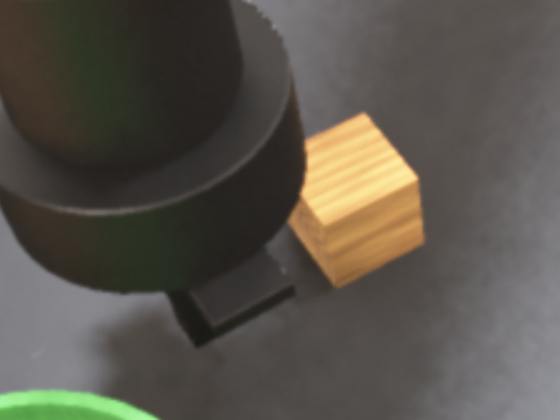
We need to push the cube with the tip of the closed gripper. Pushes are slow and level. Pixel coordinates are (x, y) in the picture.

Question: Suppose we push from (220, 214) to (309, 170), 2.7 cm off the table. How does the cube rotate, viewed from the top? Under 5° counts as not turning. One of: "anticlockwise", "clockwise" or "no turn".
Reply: clockwise
